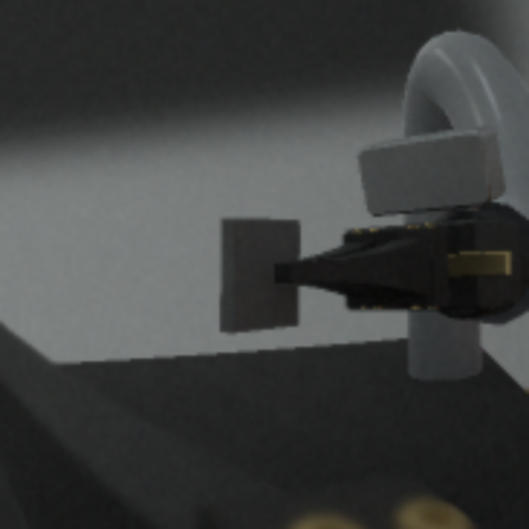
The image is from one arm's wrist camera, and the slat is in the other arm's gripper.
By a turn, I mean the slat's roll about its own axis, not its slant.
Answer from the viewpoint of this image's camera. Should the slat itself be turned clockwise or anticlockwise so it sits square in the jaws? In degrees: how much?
Anticlockwise, 4°
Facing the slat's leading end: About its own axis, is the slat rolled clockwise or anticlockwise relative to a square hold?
Clockwise
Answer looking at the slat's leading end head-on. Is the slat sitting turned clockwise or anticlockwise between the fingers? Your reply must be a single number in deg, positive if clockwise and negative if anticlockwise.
4
